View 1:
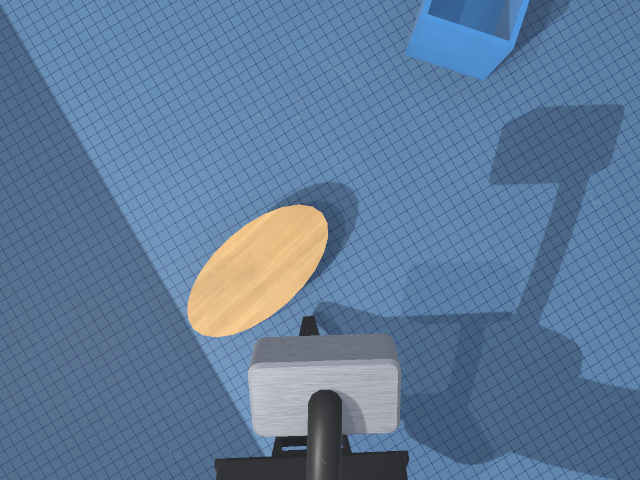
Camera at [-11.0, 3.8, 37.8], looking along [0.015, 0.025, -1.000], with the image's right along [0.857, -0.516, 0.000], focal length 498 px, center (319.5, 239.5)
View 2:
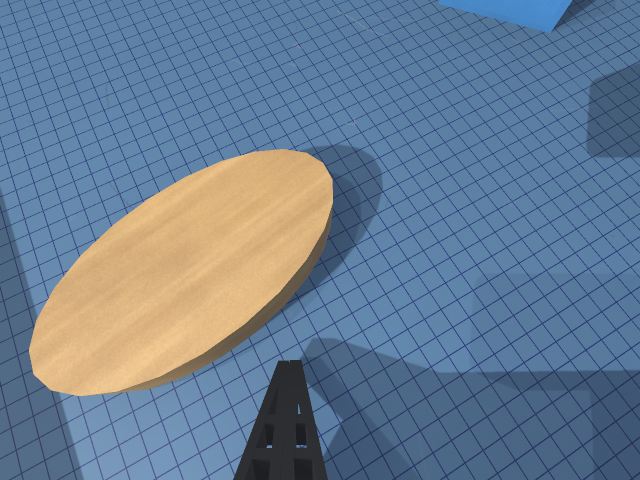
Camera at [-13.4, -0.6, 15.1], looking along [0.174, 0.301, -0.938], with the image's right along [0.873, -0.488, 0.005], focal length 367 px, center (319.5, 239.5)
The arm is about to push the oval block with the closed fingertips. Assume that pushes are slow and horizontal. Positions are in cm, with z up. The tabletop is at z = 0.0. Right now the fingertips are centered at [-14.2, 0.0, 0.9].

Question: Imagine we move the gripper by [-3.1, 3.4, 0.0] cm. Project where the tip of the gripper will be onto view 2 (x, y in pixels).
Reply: [176, 328]

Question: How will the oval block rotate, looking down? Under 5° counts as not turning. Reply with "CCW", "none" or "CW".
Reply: CW

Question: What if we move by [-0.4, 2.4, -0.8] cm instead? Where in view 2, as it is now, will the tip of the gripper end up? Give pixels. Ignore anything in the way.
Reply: [256, 320]

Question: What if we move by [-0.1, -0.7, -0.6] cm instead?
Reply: [297, 389]
